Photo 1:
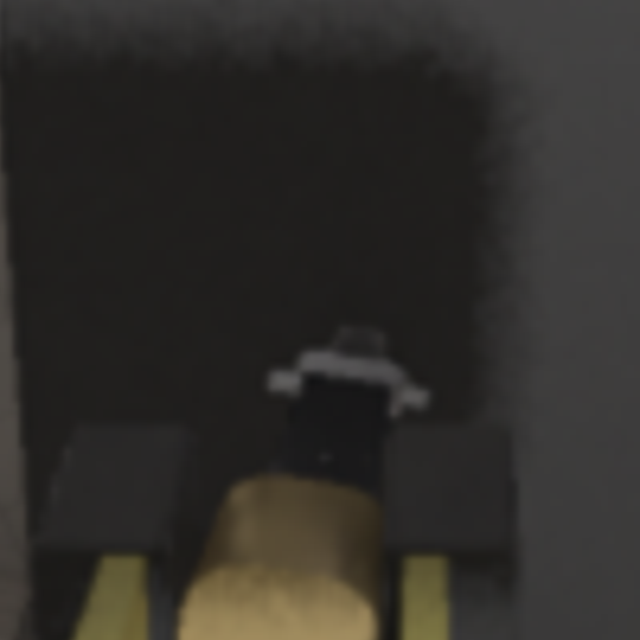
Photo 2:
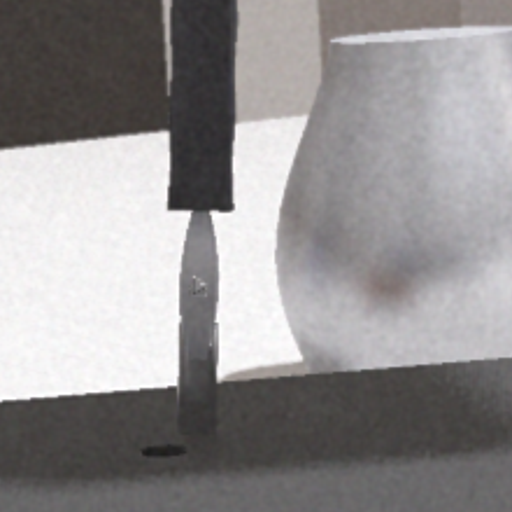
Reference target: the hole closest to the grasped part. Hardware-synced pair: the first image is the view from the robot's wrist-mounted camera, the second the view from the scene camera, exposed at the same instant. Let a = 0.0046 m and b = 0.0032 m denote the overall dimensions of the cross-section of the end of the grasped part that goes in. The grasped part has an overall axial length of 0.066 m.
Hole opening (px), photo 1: (369, 369)
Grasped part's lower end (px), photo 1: (360, 343)
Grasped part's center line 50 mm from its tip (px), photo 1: (301, 559)
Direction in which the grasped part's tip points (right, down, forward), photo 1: [0.05, -0.30, 0.95]
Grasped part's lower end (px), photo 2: (196, 432)
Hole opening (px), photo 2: (164, 450)
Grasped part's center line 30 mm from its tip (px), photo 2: (203, 51)
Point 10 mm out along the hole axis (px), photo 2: (156, 326)
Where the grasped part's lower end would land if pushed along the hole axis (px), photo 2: (197, 446)
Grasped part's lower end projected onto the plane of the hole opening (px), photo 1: (361, 338)
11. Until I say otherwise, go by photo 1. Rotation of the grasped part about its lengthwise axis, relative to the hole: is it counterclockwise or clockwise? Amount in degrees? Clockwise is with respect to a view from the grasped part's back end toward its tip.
Unclear from this view: probably between 24.0 degrees clockwise and 5.0 degrees counterclockwise. I'd look again from closer, or from another side.
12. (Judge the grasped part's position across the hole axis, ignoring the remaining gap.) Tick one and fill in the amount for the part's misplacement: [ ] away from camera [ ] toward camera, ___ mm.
Toward camera, 2.7 mm
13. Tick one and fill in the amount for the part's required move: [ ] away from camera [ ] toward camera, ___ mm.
Away from camera, 2.7 mm
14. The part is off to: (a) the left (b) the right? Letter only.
a
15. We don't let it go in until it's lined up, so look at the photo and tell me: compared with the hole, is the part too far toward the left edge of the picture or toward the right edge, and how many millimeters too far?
Toward the left edge, 1.0 mm
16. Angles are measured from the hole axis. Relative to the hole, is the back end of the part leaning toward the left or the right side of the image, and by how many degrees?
Toward the left side, 3.0 degrees
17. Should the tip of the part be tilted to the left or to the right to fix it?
The tip should be tilted to the left.
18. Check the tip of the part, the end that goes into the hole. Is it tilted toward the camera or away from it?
Away from it
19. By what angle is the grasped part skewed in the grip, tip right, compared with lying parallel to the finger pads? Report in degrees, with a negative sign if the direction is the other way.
2.6
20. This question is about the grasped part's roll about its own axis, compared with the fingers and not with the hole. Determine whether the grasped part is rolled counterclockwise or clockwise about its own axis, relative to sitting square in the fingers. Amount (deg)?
Unclear from this view: somewhere between 20.0 degrees clockwise and 8.0 degrees counterclockwise. I'd look again from closer, or from another side.
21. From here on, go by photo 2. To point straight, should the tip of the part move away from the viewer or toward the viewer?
away
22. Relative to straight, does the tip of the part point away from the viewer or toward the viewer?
toward
